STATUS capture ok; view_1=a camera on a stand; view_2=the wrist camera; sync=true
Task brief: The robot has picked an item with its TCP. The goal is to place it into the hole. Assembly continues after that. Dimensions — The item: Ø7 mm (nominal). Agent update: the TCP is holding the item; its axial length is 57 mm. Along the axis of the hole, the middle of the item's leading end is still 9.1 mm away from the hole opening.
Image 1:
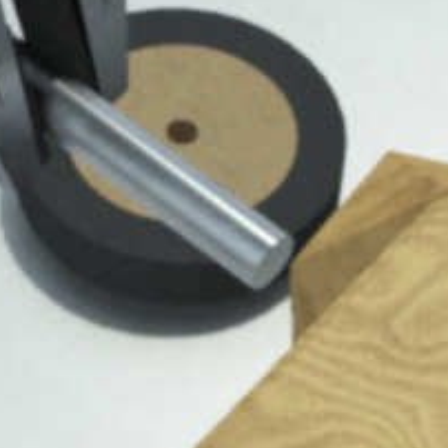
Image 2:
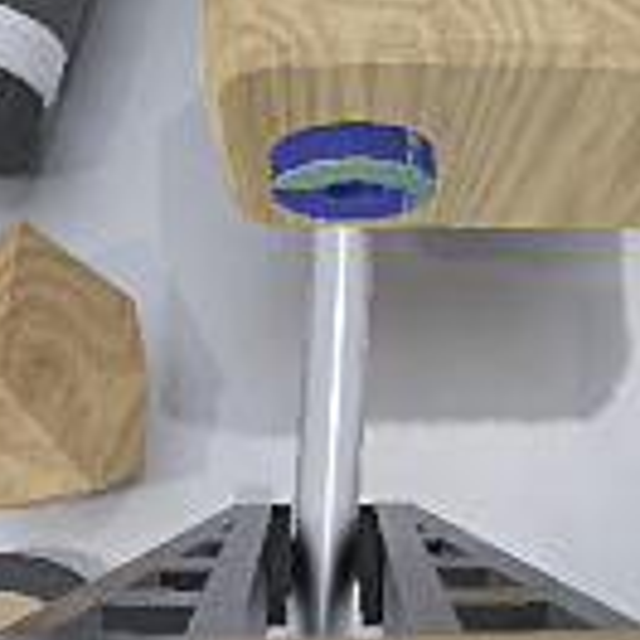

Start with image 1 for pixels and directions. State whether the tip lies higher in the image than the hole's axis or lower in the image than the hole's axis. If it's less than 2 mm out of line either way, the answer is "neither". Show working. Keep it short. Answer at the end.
Tip at [272, 262], hole at [321, 368]
Gap along the axis ≈ 9.1 mm
Pushed straight in, it lands at [338, 305]
Its miss has a component of 61.9 px up in the image
Scale that way ≈ 9.1 px/mm
Offset = 61.9 / 9.1 = 6.8 mm
Answer: higher

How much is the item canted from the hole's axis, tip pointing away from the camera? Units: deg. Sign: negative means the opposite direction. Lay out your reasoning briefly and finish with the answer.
Tip at [272, 262]
30 mm back along its center line: [70, 113]
If it were straight, that would be at [59, 125]
The difference has a component of 2.7 px farther from the camera
At about 3.46 px/mm, that's 2.7 / 3.46 = 0.8 mm
Its rear end leans asin(0.8 / 30) = 2° that way, so its tip points closer to the camera
Answer: -2

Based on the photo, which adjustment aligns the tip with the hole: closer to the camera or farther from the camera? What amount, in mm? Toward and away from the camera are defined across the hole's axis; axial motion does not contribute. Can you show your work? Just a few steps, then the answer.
Image 1: tip at [272, 262], hole at [321, 368]
Image 2: tip at [340, 237], hole at [353, 193]
Let g be the gap along the axis, d the offset away from image 1's camera, and s the offset downward in image 1
s ≈ -6.8 mm
In image 1 it looks 10.8 mm out along the axis: 0.96 g - 0.3 d = 10.8
In image 2 it looks 4.9 mm out along the axis: 0.93 g + 0.3 d + 0.21 s = 4.9
Solving: g = 9.1 mm, d = -7.0 mm
Answer: farther, 7.0 mm

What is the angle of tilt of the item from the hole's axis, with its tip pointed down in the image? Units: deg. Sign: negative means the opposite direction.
3
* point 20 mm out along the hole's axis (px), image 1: [178, 275]
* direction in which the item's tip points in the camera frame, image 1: [0.78, 0.55, -0.29]
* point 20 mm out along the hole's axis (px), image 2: [357, 350]
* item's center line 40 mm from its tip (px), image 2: [321, 594]
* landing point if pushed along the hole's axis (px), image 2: [339, 163]
